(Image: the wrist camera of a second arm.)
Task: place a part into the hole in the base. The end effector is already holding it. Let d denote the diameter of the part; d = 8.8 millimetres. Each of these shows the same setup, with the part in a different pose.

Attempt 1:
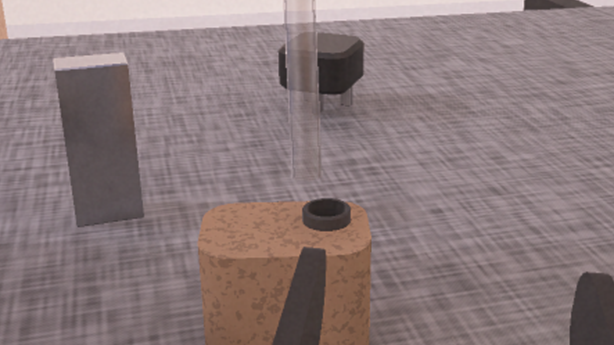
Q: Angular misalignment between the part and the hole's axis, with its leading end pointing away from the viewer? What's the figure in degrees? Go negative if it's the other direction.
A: -7.4

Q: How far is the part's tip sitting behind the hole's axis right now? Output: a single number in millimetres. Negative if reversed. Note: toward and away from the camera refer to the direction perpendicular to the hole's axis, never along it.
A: -4

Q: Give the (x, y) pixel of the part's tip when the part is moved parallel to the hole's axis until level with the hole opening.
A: (307, 214)

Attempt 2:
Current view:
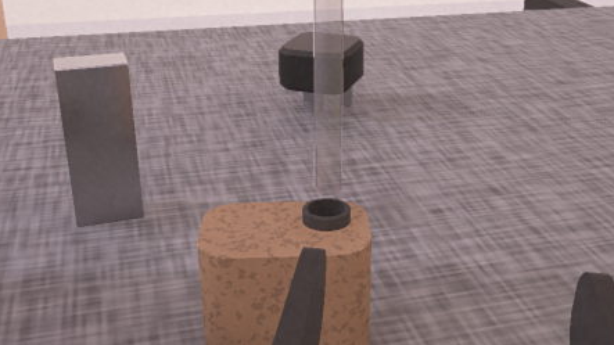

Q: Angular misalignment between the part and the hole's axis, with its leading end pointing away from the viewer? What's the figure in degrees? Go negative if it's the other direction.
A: 3.5

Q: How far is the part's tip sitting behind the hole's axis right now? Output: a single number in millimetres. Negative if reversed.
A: 13

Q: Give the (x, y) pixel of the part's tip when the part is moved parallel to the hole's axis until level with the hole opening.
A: (328, 189)

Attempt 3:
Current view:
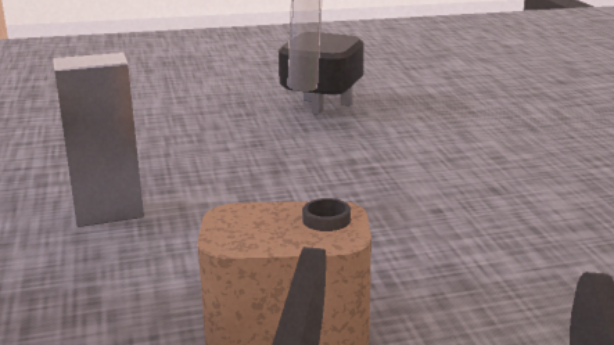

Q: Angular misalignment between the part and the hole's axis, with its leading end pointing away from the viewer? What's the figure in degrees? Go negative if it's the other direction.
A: 4.1

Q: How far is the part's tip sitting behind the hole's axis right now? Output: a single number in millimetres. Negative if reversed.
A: 8

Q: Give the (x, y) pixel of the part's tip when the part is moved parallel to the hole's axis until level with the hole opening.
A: (304, 197)

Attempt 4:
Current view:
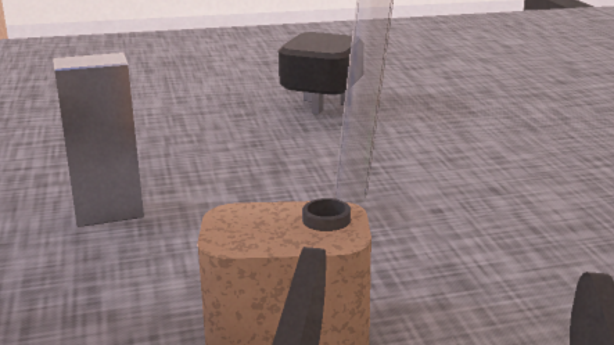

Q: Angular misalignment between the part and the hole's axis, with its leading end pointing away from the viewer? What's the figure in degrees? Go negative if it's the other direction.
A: 2.6

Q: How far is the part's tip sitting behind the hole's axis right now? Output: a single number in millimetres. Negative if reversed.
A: -28

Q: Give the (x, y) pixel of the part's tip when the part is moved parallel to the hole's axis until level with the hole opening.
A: (350, 253)

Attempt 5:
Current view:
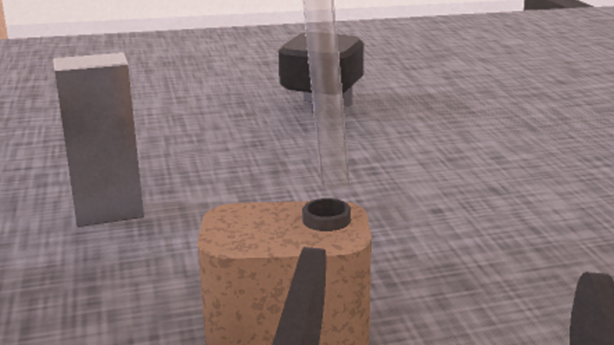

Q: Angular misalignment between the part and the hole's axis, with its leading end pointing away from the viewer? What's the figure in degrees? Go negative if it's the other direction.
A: -6.2

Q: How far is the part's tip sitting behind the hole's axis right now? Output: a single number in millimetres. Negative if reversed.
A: 0

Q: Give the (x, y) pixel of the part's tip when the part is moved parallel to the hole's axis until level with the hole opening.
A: (335, 208)

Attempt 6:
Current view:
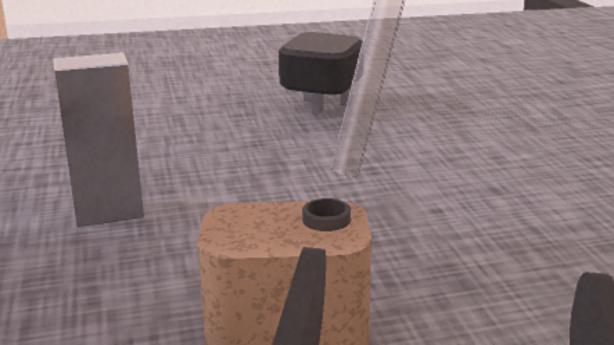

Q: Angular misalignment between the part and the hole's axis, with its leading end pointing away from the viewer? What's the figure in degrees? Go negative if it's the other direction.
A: -10.3

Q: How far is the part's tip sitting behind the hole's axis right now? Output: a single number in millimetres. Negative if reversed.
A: -2

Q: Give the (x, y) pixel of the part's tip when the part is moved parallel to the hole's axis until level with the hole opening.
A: (344, 210)

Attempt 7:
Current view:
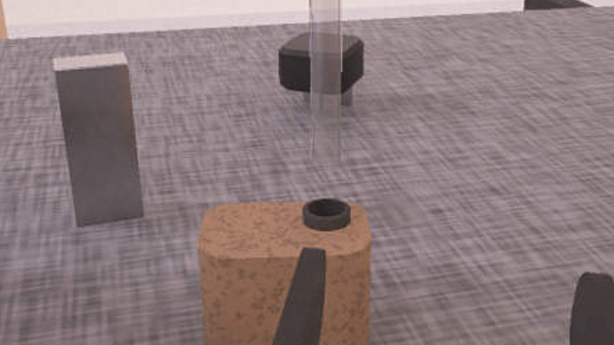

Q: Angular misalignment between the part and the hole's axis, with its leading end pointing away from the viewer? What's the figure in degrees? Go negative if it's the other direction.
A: 0.0

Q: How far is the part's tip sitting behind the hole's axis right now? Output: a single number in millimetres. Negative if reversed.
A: 0

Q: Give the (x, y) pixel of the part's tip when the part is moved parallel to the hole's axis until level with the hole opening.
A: (326, 208)
